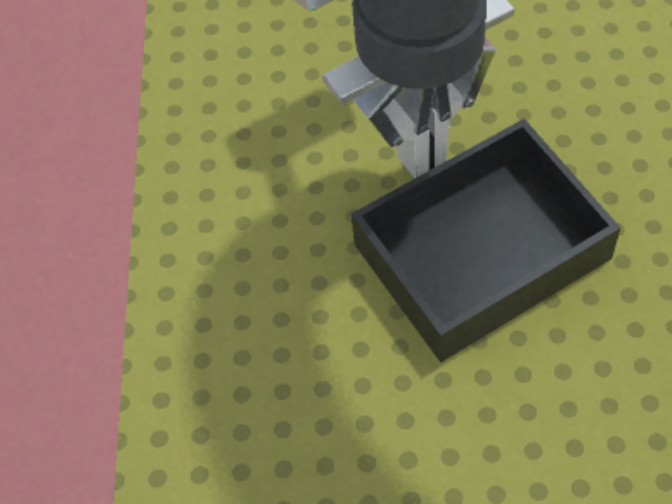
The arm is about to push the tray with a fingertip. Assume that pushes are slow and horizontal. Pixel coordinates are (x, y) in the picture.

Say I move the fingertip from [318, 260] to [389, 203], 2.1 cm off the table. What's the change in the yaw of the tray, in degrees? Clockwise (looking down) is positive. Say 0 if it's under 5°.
18
